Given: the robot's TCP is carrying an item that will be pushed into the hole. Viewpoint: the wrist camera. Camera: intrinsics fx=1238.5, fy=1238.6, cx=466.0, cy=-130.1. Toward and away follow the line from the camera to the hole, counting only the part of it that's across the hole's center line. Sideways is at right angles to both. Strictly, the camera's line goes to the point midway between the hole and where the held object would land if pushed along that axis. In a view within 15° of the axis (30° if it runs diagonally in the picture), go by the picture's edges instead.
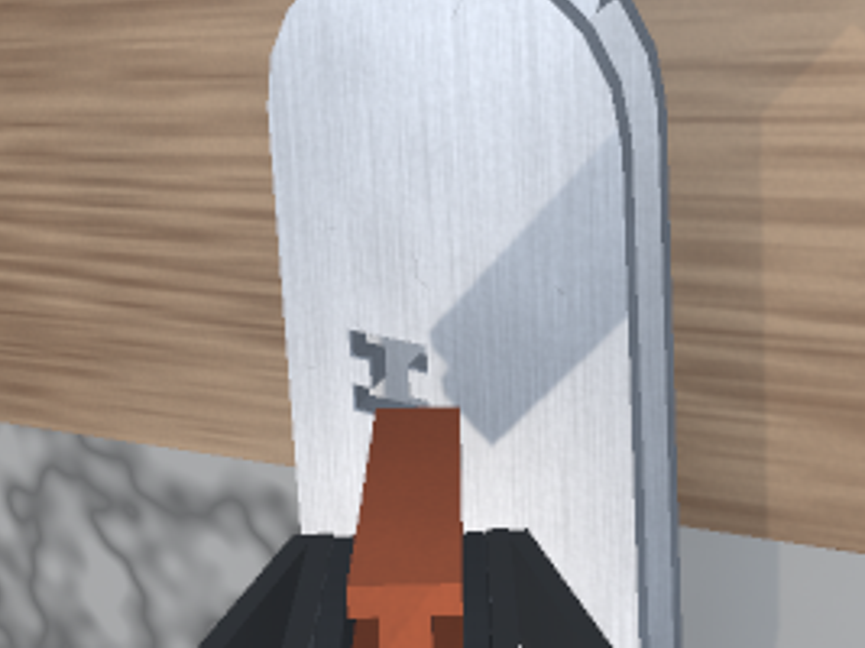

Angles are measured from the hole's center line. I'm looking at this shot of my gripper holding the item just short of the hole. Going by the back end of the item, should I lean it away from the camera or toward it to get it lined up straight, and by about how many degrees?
Away from the camera, 26°
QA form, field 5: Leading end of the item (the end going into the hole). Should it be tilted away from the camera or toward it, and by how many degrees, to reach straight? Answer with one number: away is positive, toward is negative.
-26°
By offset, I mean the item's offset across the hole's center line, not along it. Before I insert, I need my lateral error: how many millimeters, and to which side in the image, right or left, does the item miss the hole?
7.4 mm, right
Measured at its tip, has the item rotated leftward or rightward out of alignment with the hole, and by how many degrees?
Leftward, 13°
